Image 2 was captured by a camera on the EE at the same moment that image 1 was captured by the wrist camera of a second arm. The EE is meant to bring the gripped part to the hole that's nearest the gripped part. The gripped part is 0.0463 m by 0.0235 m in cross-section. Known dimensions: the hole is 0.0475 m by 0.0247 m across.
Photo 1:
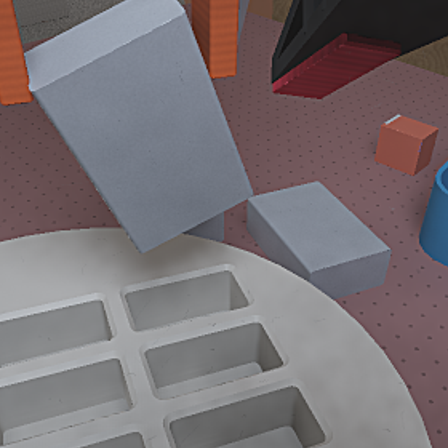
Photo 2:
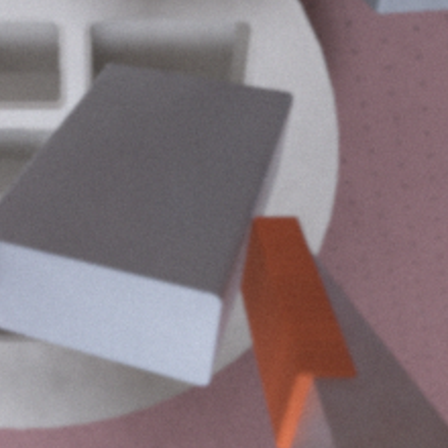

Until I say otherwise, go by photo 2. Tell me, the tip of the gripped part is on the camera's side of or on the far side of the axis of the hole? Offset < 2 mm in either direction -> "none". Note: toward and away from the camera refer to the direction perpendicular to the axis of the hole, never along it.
none
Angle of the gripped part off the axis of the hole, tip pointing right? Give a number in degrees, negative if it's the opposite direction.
21
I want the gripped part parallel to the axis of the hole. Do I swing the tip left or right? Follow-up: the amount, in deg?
left, 21°
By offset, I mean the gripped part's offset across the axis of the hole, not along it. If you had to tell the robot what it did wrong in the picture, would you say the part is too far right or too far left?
I'd say it's too far right.
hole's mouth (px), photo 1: (186, 296)
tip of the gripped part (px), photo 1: (187, 205)
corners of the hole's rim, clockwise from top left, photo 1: (123, 290), (230, 265), (251, 302), (137, 330)
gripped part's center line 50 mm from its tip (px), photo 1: (129, 94)
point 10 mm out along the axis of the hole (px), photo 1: (185, 277)
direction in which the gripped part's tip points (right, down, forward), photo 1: [0.30, 0.58, 0.76]
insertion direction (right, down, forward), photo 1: [0.00, 0.76, 0.65]
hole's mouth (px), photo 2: (169, 65)
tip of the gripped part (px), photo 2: (192, 120)
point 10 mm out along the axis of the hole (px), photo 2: (171, 78)
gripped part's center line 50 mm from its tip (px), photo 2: (126, 243)
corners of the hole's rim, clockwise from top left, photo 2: (90, 23), (253, 24), (242, 104), (91, 104)
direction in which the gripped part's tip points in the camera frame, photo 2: [0.36, -0.66, 0.66]
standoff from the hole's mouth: 42.3 mm
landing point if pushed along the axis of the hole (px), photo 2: (178, 58)
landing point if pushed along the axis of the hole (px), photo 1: (191, 291)
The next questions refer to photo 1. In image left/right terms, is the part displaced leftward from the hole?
No
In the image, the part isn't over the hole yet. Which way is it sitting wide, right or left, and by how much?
Right, 2.0 mm
